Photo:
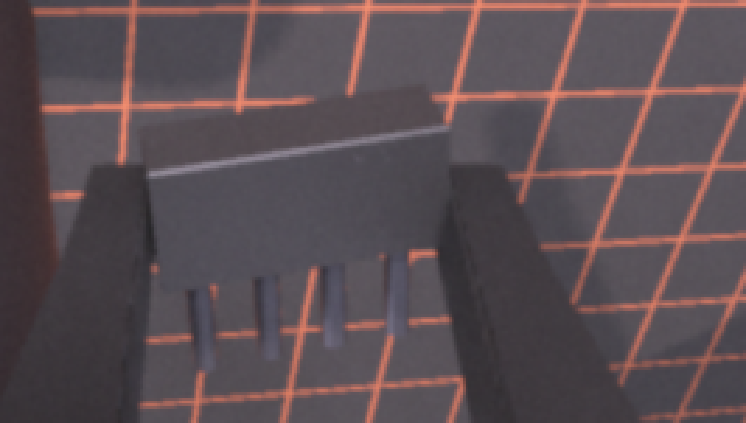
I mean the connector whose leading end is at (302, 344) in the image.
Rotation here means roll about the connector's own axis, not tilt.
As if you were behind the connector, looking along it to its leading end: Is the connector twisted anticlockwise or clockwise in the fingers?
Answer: Anticlockwise
